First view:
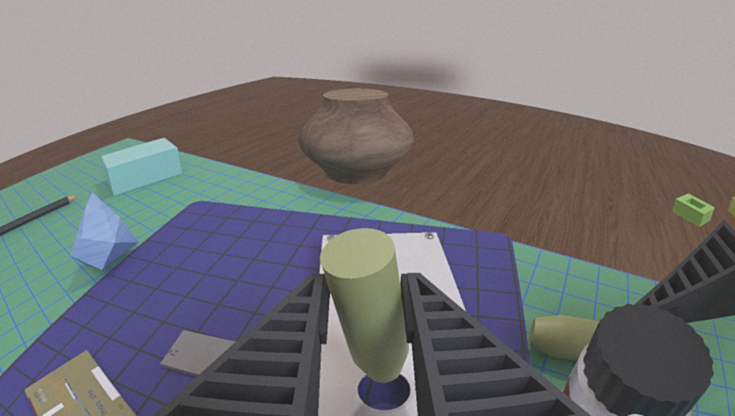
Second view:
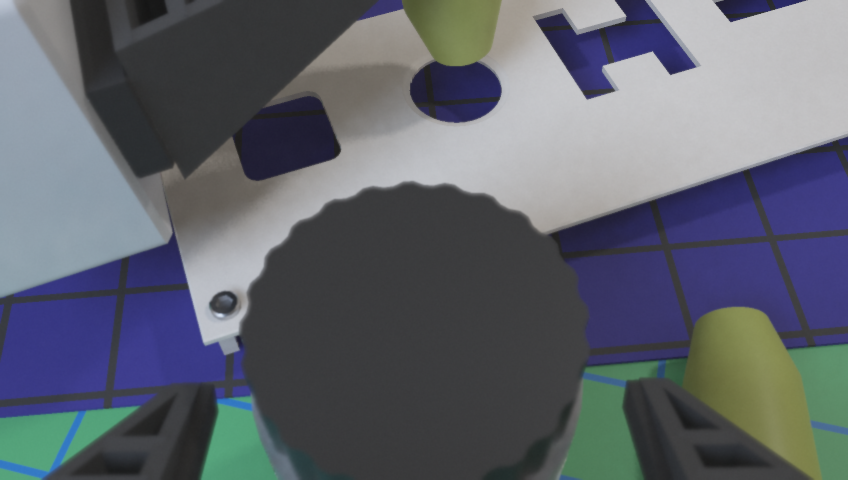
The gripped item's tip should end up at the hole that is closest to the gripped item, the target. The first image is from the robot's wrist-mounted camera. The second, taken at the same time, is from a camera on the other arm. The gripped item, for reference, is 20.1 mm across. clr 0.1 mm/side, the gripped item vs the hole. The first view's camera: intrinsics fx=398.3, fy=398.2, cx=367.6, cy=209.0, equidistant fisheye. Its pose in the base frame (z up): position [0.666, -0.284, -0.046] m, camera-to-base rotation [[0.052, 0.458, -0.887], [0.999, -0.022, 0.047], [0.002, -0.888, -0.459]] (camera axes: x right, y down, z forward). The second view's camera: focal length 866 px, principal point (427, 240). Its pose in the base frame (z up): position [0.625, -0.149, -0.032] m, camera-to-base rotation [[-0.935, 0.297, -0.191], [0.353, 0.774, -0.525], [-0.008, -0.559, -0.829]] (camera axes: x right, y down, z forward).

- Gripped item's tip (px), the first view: (384, 367)
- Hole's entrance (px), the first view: (384, 387)
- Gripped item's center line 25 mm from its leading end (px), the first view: (374, 325)
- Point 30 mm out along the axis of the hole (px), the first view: (386, 333)
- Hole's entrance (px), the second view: (455, 85)
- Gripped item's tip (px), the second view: (461, 46)
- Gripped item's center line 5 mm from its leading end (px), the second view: (457, 26)
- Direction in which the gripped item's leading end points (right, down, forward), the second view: [0.17, 0.64, 0.75]
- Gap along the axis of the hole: 11.1 mm
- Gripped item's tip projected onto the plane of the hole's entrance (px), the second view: (460, 83)
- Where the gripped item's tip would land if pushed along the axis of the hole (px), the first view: (383, 385)
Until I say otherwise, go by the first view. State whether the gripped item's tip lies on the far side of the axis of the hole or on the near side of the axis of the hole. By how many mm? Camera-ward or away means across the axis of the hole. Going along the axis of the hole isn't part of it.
Far side, 1.1 mm
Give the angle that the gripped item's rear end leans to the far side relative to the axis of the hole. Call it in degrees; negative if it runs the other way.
-8
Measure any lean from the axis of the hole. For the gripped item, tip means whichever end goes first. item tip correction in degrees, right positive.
-9
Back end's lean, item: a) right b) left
b
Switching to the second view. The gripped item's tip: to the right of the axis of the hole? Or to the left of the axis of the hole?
Right
